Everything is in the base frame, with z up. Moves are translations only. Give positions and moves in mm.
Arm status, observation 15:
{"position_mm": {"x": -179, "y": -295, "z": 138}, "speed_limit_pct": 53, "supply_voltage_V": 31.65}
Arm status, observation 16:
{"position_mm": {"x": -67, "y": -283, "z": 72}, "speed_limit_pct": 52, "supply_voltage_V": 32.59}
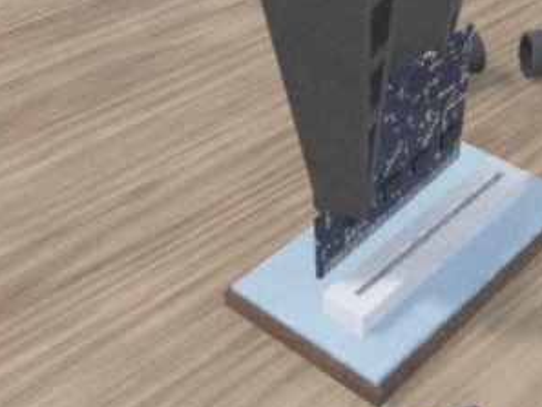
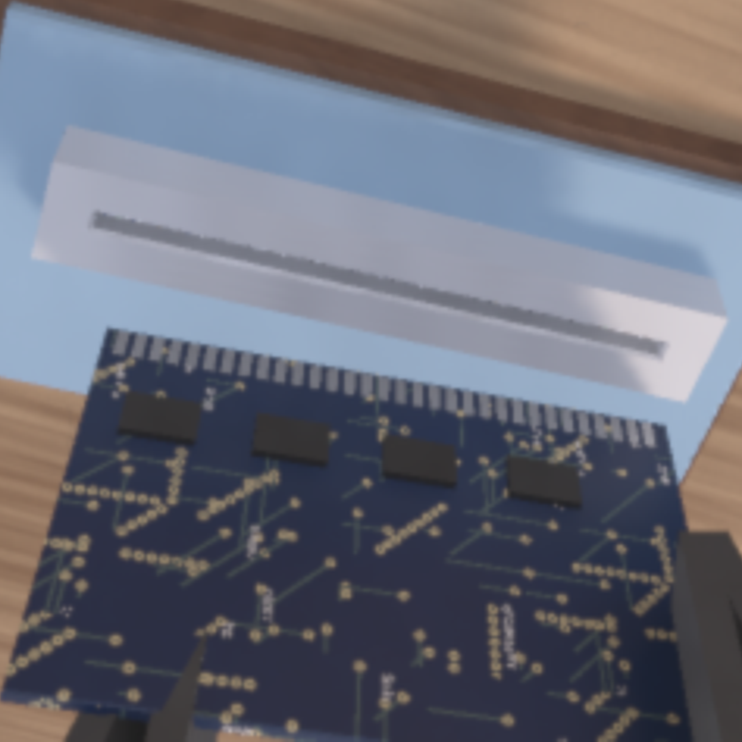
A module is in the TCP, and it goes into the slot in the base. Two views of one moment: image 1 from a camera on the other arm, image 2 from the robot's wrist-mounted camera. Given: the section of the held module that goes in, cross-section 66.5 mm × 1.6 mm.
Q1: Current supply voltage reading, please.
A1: 32.59 V
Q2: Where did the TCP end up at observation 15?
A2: {"x": -179, "y": -295, "z": 138}
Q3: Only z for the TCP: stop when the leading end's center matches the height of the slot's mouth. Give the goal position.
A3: {"x": -67, "y": -283, "z": 70}
